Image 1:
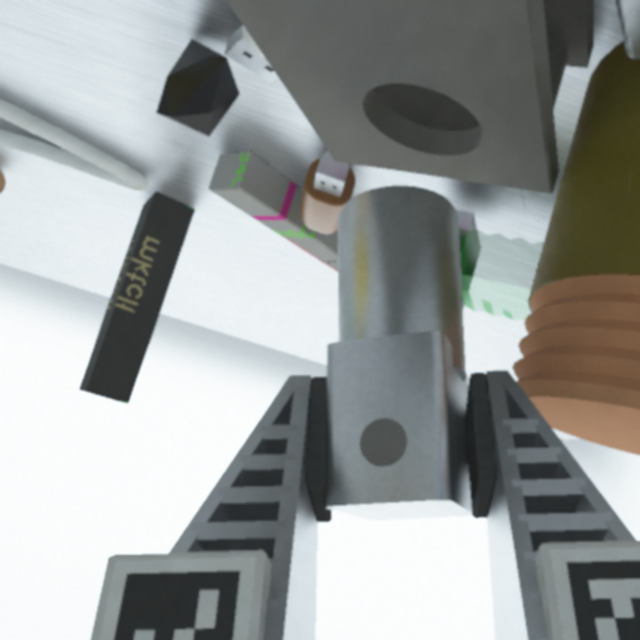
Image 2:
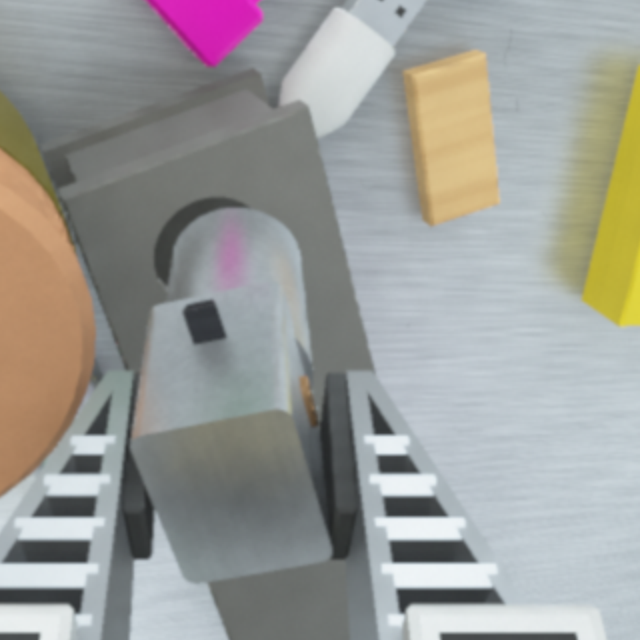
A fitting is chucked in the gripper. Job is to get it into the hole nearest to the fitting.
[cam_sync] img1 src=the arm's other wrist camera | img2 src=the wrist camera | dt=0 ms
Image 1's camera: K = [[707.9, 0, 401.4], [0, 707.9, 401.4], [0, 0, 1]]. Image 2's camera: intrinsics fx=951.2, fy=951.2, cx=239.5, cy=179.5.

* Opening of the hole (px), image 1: (422, 122)
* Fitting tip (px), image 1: (398, 216)
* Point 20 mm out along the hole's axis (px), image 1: (386, 238)
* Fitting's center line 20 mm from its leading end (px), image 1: (401, 331)
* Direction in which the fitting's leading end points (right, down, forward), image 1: [-0.03, -0.97, 0.26]
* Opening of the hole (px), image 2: (211, 252)
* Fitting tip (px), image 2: (236, 260)
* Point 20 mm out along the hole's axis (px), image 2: (248, 305)
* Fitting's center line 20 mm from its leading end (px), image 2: (235, 341)
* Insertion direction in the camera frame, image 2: [-0.30, -0.32, 0.90]
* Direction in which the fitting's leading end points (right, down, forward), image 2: [0.00, -0.46, 0.89]
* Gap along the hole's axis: 1.43 cm
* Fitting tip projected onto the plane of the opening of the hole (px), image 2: (210, 226)
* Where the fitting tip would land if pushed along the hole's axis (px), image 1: (422, 137)

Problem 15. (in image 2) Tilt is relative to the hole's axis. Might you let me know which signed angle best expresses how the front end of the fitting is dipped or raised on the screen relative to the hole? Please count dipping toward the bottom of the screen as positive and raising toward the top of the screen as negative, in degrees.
-8°

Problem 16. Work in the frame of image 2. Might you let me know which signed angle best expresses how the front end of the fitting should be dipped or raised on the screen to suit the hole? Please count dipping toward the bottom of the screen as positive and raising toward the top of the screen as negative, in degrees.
+8°

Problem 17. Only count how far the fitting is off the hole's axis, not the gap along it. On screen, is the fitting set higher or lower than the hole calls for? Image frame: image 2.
higher

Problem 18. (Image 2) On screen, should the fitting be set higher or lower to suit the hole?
lower

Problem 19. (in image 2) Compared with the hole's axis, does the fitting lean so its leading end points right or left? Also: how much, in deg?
18° right
